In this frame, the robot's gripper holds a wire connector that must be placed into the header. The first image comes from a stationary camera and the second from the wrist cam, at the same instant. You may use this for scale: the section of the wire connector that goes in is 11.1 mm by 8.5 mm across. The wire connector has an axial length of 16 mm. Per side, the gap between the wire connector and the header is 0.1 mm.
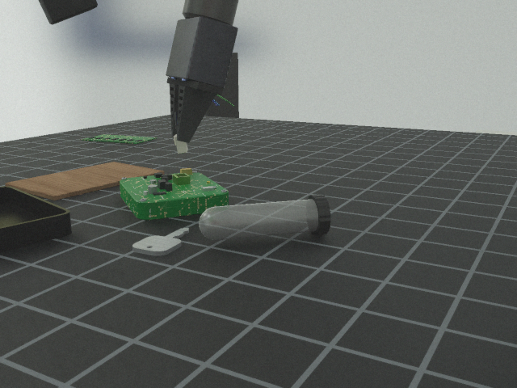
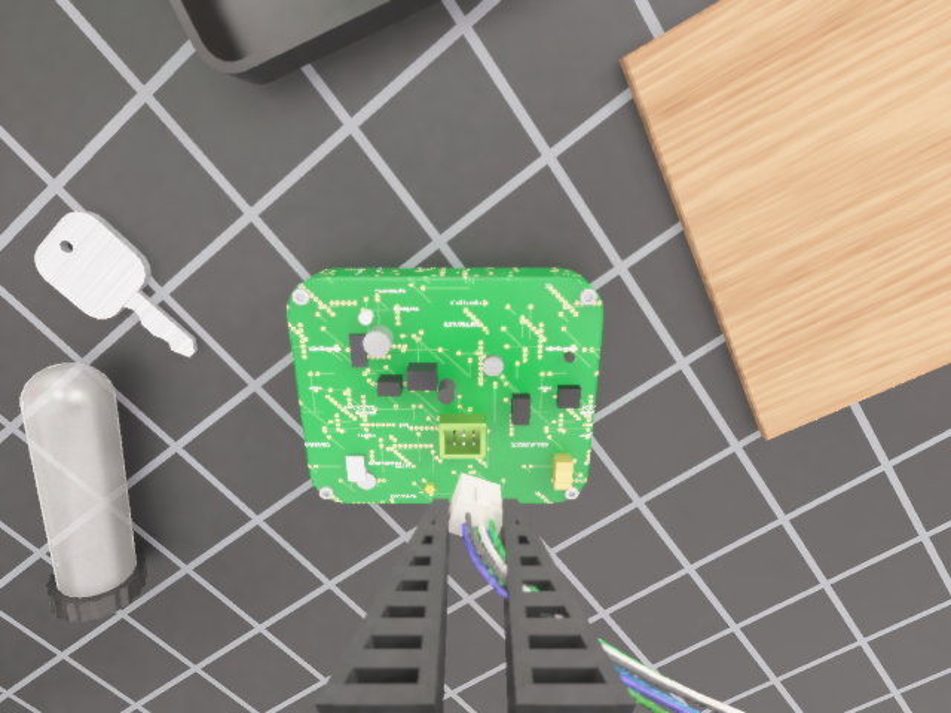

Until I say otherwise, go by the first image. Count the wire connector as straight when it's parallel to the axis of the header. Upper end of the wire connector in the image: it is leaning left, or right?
left
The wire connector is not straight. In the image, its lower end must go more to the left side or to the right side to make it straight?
left
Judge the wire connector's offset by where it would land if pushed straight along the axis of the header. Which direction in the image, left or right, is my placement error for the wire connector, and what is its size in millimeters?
Right, 2.4 mm
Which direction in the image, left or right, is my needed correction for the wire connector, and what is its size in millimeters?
Left, 2.4 mm
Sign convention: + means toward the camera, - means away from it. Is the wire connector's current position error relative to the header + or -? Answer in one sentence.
The error is -.
